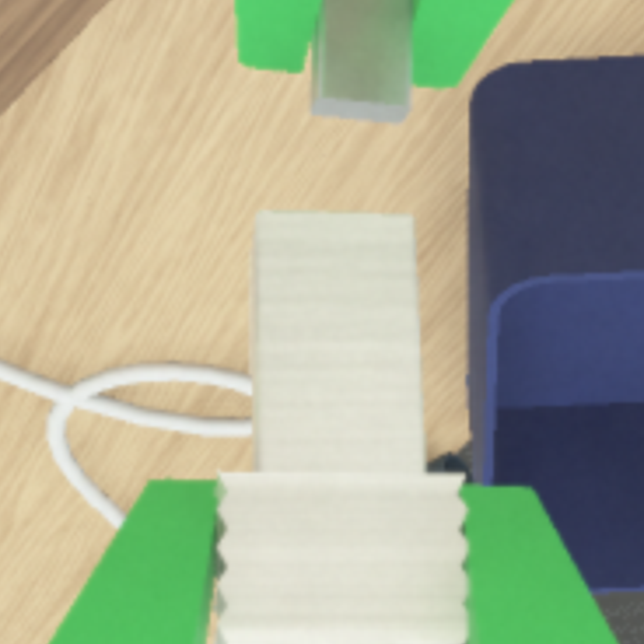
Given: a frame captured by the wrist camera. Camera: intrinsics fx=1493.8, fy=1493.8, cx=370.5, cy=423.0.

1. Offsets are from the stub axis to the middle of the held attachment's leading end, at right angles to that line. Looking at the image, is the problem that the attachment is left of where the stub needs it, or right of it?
It's left of it.

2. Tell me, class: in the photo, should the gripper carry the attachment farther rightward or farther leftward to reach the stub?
It should carry it farther rightward.

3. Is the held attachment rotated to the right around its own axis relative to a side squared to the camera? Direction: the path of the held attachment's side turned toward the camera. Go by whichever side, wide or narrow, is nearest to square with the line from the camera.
Yes

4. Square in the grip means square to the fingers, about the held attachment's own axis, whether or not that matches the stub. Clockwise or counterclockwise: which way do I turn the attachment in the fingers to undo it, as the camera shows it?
counterclockwise

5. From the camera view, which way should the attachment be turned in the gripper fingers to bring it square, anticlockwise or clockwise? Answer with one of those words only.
anticlockwise

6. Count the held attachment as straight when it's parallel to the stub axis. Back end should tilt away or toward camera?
away

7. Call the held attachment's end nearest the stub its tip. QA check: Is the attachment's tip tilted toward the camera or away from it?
The tip is tilted 8° away from the camera.

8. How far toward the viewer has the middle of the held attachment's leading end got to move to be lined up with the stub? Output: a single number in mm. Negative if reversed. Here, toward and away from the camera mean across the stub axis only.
0.3

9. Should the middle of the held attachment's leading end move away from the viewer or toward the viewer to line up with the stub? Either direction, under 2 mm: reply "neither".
neither

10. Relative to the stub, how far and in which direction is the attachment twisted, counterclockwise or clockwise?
It's twisted 5° counterclockwise.

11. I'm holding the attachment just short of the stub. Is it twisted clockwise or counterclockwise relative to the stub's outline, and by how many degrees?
Counterclockwise, 5 degrees.

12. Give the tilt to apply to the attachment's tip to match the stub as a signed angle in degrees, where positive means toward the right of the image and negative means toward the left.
+3°

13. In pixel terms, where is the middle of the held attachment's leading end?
[330, 233]

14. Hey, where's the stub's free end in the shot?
[360, 111]

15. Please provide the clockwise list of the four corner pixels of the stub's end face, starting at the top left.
[316, 96], [413, 107], [402, 124], [308, 114]

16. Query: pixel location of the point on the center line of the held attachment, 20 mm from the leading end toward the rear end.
[335, 439]

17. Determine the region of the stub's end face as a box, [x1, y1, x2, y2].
[308, 96, 413, 124]

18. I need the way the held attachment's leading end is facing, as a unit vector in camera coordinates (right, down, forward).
[-0.03, -0.95, 0.33]

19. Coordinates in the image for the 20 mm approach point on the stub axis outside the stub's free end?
[355, 317]

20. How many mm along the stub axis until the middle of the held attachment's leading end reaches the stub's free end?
12.0 mm

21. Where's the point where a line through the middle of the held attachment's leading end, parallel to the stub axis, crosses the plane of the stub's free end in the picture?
[333, 111]
